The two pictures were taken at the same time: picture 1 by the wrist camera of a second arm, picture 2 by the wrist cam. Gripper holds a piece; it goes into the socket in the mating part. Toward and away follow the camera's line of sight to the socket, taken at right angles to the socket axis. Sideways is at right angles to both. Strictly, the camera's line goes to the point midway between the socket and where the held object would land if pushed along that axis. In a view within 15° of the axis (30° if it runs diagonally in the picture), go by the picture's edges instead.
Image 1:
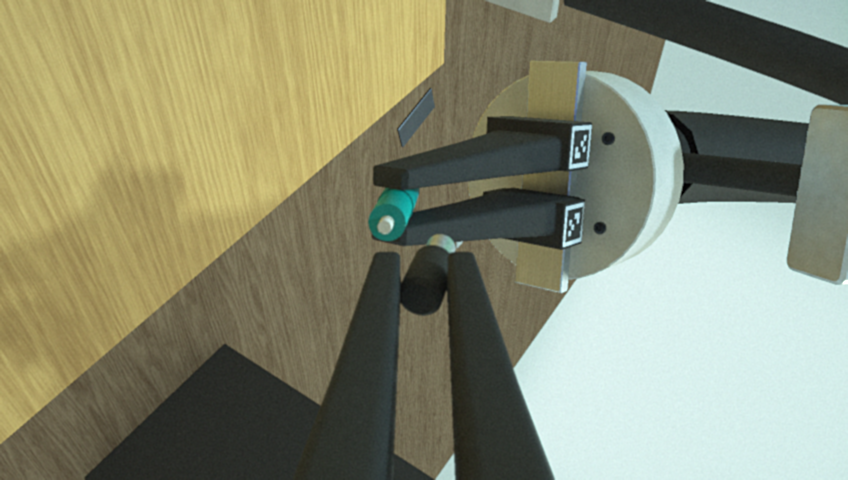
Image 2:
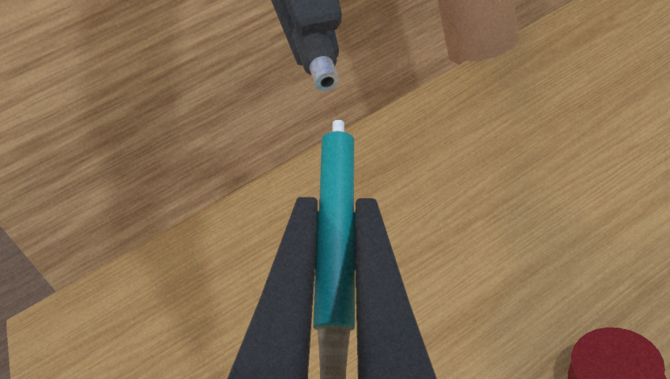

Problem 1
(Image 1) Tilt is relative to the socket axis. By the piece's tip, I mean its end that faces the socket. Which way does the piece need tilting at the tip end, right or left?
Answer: Left
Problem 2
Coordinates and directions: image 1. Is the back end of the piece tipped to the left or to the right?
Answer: left
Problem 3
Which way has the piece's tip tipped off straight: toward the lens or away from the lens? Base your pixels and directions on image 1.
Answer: Toward the lens, by 19°.
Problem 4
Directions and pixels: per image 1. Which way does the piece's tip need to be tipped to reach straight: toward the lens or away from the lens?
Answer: Away from the lens, by 19°.
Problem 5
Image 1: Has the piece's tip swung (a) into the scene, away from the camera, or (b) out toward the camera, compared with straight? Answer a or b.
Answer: b
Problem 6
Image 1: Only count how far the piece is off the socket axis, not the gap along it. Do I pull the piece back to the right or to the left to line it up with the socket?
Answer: right
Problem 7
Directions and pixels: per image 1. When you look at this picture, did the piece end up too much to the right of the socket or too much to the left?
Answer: left
